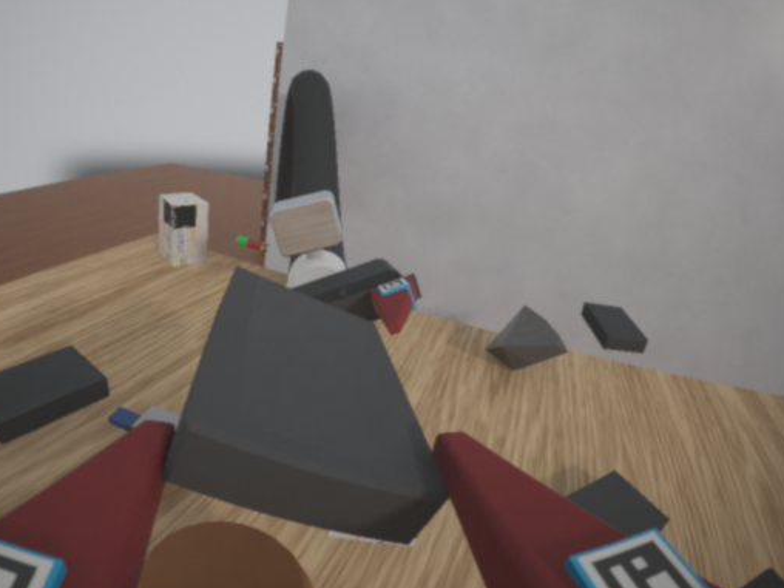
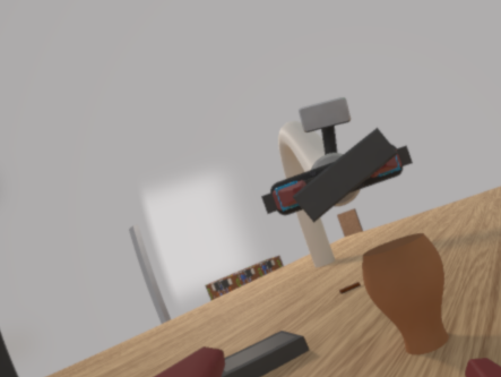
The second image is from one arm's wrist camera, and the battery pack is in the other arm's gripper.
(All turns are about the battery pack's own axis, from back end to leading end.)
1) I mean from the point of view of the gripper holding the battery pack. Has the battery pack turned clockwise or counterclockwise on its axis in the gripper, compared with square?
clockwise

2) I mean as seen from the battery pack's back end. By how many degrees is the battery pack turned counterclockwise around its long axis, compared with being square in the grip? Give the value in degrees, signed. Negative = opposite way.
-20

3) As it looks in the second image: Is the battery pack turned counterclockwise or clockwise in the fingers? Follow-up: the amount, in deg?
counterclockwise, 20°

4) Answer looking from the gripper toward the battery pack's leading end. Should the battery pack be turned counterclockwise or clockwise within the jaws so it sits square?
counterclockwise
